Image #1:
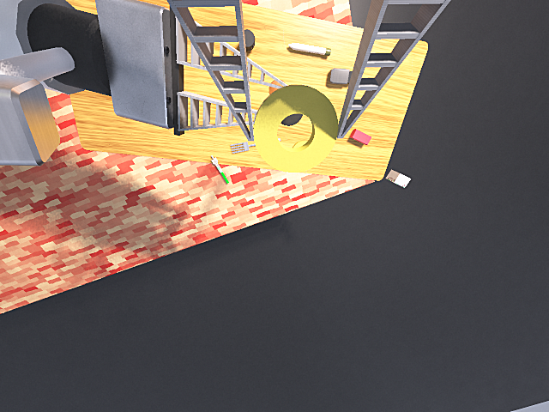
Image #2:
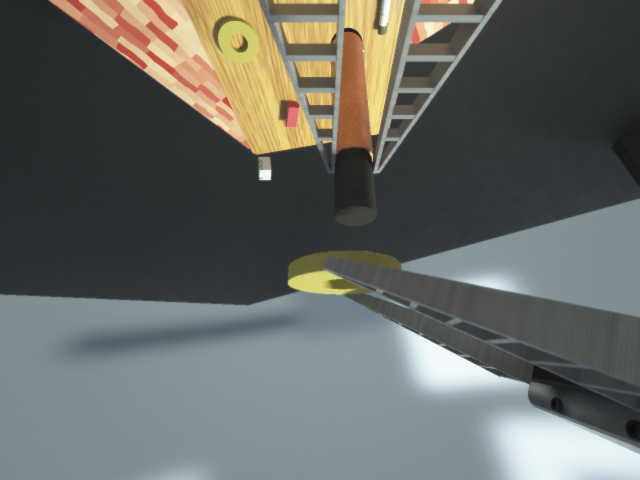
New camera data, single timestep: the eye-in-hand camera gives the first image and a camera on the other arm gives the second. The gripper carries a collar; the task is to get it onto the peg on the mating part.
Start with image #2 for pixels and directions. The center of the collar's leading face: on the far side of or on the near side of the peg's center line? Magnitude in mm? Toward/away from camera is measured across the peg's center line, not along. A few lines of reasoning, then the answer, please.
Leading end at (343, 268), peg at (355, 216)
Gap along the axis ≈ 26.0 mm
Pushed straight on, it lands at (342, 218)
Its miss has a component of 1.2 px to the far side
Scale that way ≈ 0.93 px/mm
Offset = 1.2 / 0.93 = 1.3 mm
Final answer: far side, 1.3 mm

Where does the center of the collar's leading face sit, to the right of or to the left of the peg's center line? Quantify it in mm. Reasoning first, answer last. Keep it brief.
Leading end at (343, 268), peg at (355, 216)
Gap along the axis ≈ 26.0 mm
Pushed straight on, it lands at (342, 218)
Its miss has a component of 13.5 px left
Scale that way ≈ 2.02 px/mm
Offset = 13.5 / 2.02 = 6.7 mm
Final answer: left, 6.7 mm

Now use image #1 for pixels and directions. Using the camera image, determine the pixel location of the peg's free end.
(289, 111)

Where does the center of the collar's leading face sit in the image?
(294, 130)

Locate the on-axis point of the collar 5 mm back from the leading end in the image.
(295, 132)

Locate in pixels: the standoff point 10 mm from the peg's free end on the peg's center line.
(290, 113)

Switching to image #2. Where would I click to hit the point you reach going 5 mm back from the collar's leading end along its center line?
(344, 279)

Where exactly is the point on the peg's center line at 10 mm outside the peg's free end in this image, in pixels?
(356, 235)

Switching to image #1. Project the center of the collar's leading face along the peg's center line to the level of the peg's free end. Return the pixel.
(289, 121)

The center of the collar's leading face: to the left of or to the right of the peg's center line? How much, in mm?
right, 0.7 mm
